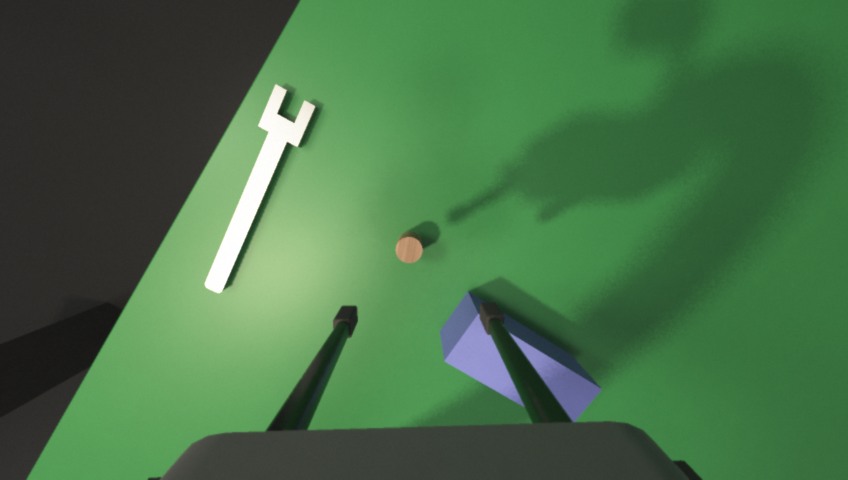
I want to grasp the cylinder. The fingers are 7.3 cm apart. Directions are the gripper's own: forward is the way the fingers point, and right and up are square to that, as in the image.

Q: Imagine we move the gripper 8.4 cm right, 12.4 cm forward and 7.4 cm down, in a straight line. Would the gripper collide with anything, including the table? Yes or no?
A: Yes
